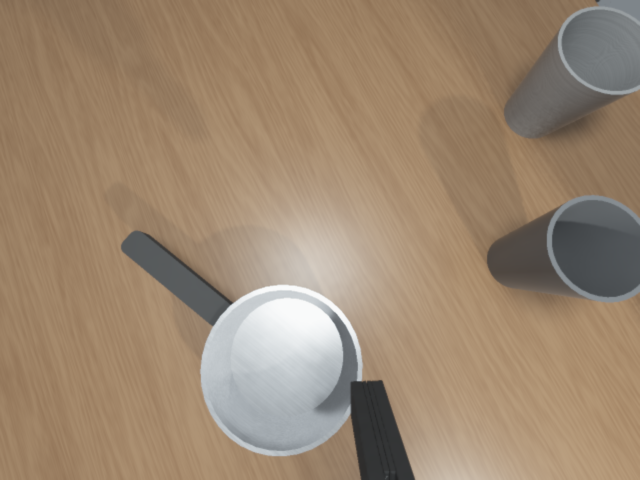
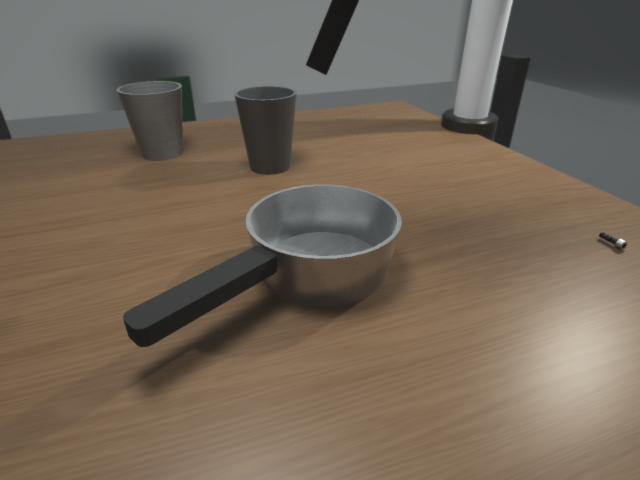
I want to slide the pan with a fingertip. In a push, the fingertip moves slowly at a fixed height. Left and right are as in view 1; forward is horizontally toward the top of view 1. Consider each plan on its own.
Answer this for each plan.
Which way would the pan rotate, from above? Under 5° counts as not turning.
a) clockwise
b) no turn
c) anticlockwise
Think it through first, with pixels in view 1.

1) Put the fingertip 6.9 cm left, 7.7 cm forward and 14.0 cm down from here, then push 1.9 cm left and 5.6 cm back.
Center of mass: (278, 353)
Path: (266, 260) to (243, 322)
Looking along the push, its line passes 4.0 cm right of the center of mass.
Pushing on the right turns it counterclockwise.
Answer: c

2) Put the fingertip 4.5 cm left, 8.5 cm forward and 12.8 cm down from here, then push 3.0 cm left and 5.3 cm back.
Center of mass: (278, 353)
Path: (290, 251) to (255, 310)
Looking along the push, its line passes 3.6 cm right of the center of mass.
Pushing on the right turns it counterclockwise.
Answer: c
